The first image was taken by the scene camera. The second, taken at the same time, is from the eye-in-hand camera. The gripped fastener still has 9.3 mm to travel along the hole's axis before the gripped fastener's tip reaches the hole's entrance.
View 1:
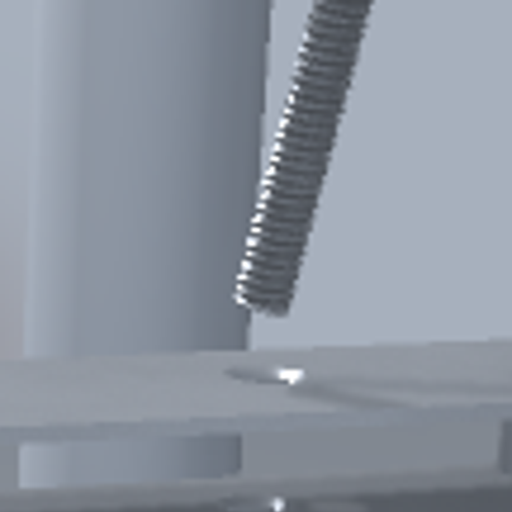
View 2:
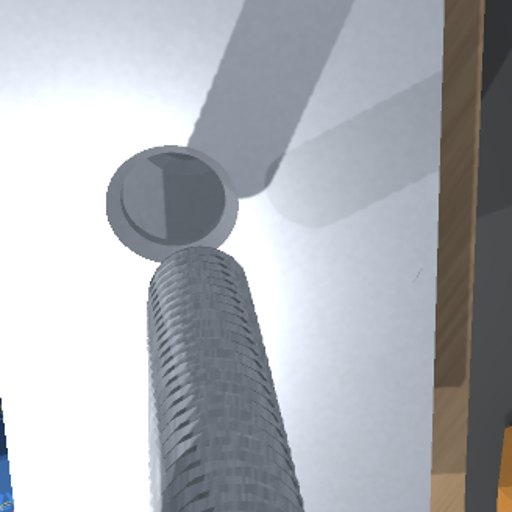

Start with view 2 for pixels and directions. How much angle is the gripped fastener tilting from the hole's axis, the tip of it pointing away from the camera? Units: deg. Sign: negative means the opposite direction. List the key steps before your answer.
Tip at (197, 292)
20 mm back along its center line: (214, 418)
If it were straight, that would be at (176, 470)
The difference has a component of 50.8 px toward the camera
At about 13.73 px/mm, that's 50.8 / 13.73 = 3.7 mm
Its tail end leans asin(3.7 / 20) = 11° that way, so its tip points away from the camera
So: +11

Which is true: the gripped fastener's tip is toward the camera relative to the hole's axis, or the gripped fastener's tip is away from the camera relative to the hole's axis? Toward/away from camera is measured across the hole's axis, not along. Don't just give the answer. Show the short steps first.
View 2: tip at (197, 292), hole at (172, 205)
View 1: tip at (260, 307), hole at (265, 375)
Let g be the gap along the axis, d the offset away from view 2's camera, and s the offset to the right in view 2
s ≈ 3.1 mm
In view 2 it looks 6.2 mm out along the axis: 0.47 g + 0.88 d - 0.03 s = 6.2
In view 1 it looks 8.5 mm out along the axis: 0.98 g - 0.05 d - 0.18 s = 8.5
Solving: g = 9.4 mm, d = 2.2 mm
So: away

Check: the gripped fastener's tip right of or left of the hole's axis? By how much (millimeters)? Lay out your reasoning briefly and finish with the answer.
Tip at (197, 292), hole at (172, 205)
Gap along the axis ≈ 9.3 mm
Pushed straight in, it lands at (205, 233)
Its miss has a component of 36.9 px right
Scale that way ≈ 11.85 px/mm
Offset = 36.9 / 11.85 = 3.1 mm
So: right, 3.1 mm

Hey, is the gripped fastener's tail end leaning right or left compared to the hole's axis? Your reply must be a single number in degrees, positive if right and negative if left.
+5
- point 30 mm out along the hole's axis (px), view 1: (281, 137)
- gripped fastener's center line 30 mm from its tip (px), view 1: (324, 72)
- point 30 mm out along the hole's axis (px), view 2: (127, 442)
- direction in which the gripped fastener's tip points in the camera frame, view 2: [-0.18, -0.16, 0.97]
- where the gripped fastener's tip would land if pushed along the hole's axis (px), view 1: (256, 379)
